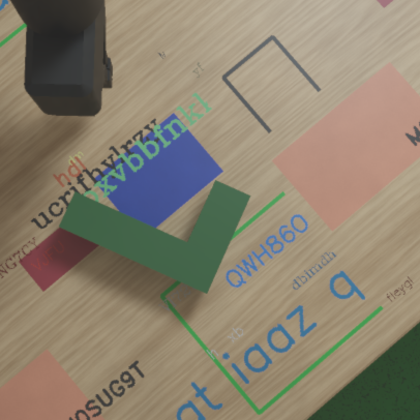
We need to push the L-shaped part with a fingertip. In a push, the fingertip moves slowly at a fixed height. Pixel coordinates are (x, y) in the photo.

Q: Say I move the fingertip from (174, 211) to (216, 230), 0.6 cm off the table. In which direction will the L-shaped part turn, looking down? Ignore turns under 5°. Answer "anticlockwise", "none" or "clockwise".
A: clockwise
